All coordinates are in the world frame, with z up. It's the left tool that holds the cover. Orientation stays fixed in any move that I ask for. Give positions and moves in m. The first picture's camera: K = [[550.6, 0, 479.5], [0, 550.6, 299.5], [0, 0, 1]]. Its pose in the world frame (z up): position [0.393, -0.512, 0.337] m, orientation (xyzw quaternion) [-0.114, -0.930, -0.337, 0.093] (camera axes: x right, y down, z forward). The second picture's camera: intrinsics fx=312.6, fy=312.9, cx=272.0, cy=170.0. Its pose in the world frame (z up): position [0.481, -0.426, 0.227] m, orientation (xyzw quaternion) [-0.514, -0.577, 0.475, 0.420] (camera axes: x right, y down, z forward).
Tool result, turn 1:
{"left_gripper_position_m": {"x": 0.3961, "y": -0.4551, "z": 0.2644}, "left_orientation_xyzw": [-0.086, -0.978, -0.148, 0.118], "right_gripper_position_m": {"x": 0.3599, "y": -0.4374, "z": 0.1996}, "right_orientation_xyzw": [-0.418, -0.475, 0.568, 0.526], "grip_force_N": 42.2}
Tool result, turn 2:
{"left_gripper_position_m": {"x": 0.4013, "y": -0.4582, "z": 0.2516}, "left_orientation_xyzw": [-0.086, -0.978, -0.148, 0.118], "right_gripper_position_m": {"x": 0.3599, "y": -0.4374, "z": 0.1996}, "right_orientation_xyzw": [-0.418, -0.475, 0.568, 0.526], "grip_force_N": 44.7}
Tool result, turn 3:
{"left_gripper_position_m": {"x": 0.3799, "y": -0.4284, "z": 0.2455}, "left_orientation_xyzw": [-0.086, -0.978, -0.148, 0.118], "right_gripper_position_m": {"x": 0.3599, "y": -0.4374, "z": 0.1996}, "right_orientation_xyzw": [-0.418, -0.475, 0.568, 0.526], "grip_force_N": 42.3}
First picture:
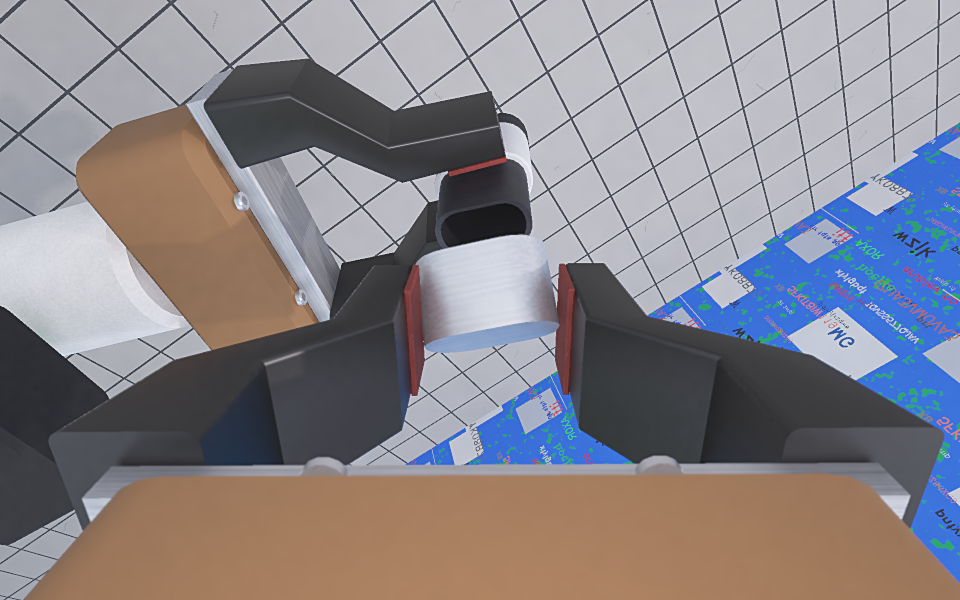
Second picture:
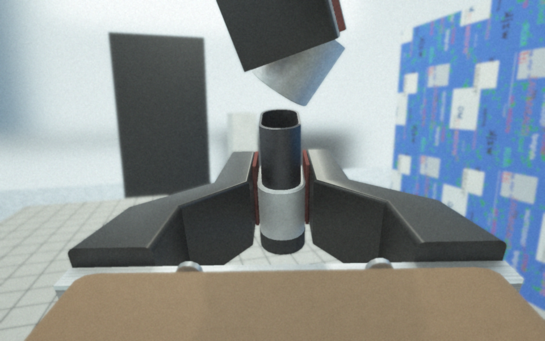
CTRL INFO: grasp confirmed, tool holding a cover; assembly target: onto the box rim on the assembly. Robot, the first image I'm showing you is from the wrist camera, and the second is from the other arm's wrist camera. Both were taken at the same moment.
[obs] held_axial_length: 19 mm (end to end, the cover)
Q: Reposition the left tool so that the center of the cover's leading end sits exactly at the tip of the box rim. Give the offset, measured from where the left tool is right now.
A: {"x": -0.0038, "y": -0.0001, "z": -0.0108}
